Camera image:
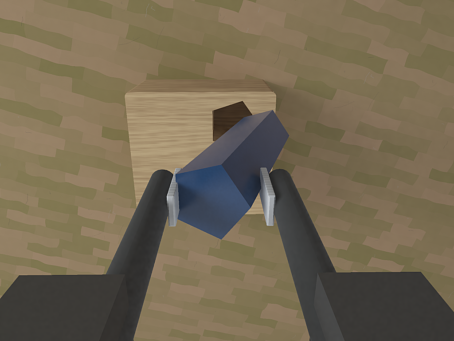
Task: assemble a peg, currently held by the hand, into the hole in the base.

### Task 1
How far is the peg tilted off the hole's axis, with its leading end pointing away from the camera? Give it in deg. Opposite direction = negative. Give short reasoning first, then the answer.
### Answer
Leading end at (263, 133)
50 mm back along its center line: (240, 162)
If it were straight, that would be at (276, 165)
The difference has a component of 11.0 px nearer to the camera
At about 2.14 px/mm, that's 11.0 / 2.14 = 5.1 mm
Its rear end leans asin(5.1 / 50) = 6° that way, so its leading end points further from the camera
Final answer: 6
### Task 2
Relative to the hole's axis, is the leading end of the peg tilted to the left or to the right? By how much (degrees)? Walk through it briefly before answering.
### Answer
Leading end at (263, 133)
50 mm back along its center line: (240, 162)
If it were straight, that would be at (276, 165)
The difference has a component of 33.9 px to the left
At about 2.32 px/mm, that's 33.9 / 2.32 = 14.6 mm
Its rear end leans asin(14.6 / 50) = 17° that way, so its leading end points to the right
Final answer: 17 degrees right
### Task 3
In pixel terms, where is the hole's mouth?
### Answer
(233, 126)
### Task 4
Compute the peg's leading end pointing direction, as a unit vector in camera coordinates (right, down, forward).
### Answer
[0.30, -0.34, 0.89]
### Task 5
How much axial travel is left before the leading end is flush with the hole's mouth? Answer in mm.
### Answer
19.2 mm
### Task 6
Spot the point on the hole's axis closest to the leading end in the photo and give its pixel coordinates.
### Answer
(235, 134)
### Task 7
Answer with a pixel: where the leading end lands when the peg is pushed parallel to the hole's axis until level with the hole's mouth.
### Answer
(260, 124)
